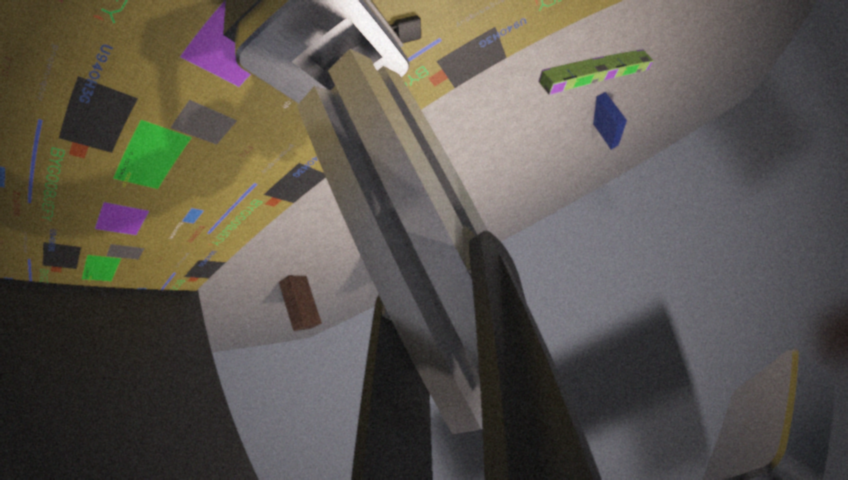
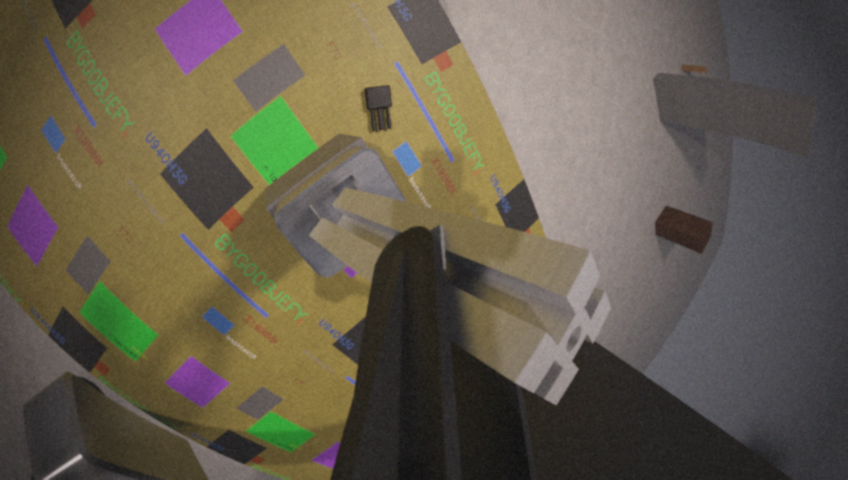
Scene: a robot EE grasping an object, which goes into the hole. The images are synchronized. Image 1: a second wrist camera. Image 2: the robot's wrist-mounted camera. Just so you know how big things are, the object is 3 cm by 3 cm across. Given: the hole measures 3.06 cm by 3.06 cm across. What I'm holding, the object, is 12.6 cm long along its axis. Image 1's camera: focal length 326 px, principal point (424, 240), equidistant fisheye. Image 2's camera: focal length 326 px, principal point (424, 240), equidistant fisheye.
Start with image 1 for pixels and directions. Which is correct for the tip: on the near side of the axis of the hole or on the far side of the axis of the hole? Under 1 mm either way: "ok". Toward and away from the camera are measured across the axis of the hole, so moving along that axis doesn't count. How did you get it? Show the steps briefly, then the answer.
Image 1: tip at (349, 87), hole at (339, 58)
Image 2: tip at (348, 228), hole at (345, 209)
Let g be the gap along the axis, d the offset away from image 1's camera, and s the offset to the right in image 1
s ≈ -0.9 mm
In image 1 it looks 12.4 mm out along the axis: 0.62 g + 0.79 d = 12.4
In image 2 it looks -5.4 mm across the axis (right is positive): 0.91 d + 0.42 s = -5.4
Solving: g = 27.0 mm, d = -5.5 mm
So: near side
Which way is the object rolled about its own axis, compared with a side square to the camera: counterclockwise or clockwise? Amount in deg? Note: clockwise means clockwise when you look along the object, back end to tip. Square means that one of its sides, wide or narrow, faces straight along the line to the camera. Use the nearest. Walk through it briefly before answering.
Across its tip, its midline runs from (325, 112) to (376, 61)
Square to the camera, that would run from (314, 105) to (384, 70)
So it's rolled about 29° counterclockwise
So: counterclockwise, 29°
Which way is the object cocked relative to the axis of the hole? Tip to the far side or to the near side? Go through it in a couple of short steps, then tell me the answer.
Tip at (349, 87)
50 mm back along its center line: (405, 198)
If it were straight, that would be at (394, 193)
The difference has a component of 10.9 px to the far side
At about 1.34 px/mm, that's 10.9 / 1.34 = 8.1 mm
Its back end leans asin(8.1 / 50) = 9° that way, so its tip points to the near side
So: near side
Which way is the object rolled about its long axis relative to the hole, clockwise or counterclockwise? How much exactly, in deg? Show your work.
Across its tip, its midline runs from (325, 112) to (376, 61)
Matched to the hole, that would run from (319, 110) to (381, 65)
So it's rolled about 13° counterclockwise
So: counterclockwise, 13°
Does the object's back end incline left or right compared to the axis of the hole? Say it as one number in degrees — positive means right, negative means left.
3
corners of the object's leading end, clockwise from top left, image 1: (349, 48), (399, 73), (349, 118), (296, 105)
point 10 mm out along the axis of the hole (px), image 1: (344, 70)
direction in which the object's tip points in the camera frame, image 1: [-0.44, -0.89, 0.12]
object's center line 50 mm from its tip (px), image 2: (397, 253)
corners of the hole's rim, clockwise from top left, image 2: (309, 205), (352, 174), (378, 213), (339, 244)
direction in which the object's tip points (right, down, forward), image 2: [-0.58, -0.23, 0.78]
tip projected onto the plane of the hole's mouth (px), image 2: (336, 214)
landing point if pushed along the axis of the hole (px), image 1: (333, 50)
